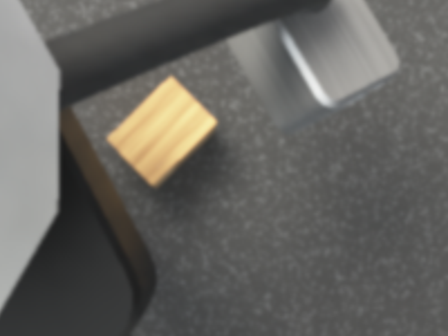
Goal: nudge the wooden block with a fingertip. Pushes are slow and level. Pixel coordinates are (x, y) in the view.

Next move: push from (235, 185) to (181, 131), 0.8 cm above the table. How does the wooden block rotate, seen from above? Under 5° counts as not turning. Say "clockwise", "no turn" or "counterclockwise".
counterclockwise
